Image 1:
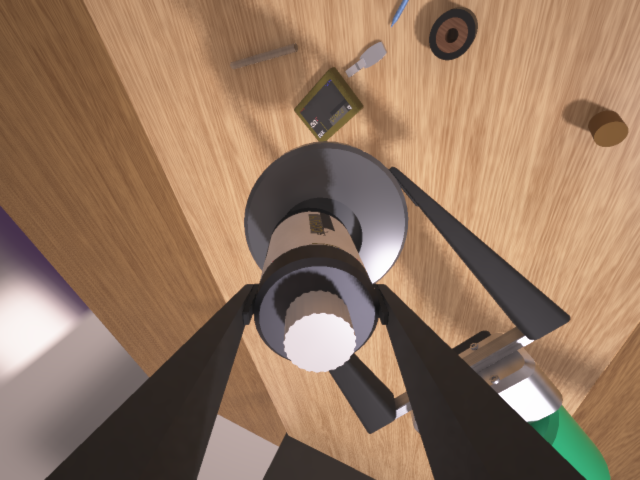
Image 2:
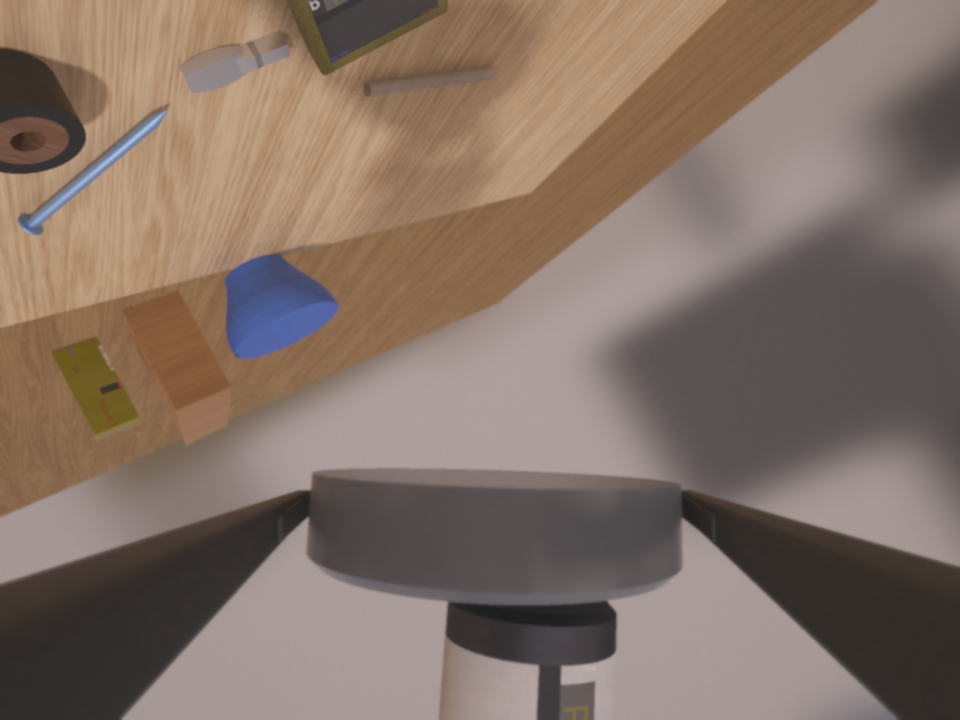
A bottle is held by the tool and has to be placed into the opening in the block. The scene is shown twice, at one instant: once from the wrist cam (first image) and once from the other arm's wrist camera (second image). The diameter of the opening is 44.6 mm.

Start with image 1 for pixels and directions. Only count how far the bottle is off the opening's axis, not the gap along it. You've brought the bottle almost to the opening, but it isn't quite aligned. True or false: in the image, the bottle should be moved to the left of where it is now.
False

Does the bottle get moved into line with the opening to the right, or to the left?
right

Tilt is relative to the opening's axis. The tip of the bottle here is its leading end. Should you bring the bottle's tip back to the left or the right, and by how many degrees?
The right, 3°

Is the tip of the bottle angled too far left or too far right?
Too far left

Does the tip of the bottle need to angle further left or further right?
Further right
